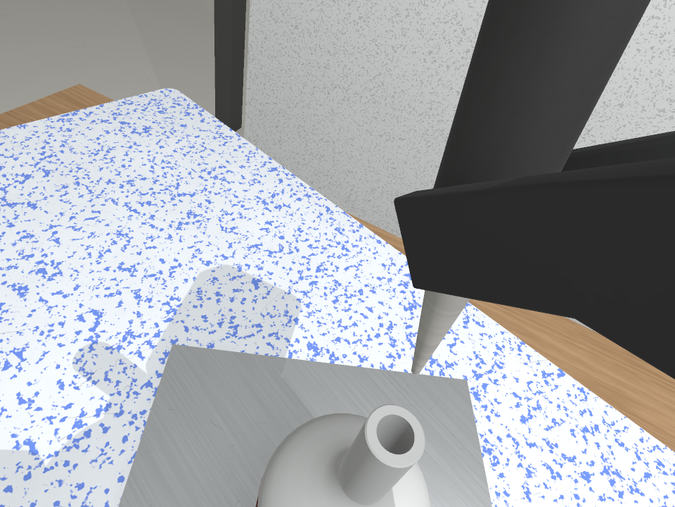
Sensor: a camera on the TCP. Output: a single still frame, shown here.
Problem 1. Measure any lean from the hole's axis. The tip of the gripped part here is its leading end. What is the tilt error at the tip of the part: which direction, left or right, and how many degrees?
Right, 6°
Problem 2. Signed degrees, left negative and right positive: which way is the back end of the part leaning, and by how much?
-6°
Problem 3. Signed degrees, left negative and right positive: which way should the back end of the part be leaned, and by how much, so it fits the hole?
+6°
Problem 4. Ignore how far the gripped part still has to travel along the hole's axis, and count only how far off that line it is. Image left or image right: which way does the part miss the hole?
Image left
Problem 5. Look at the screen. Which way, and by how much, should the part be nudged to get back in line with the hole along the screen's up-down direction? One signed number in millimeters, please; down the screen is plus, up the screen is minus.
+4.0 mm
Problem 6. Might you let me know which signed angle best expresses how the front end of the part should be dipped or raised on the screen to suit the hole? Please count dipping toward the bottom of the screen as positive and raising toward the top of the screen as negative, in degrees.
-3°
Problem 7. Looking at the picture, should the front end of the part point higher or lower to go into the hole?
higher
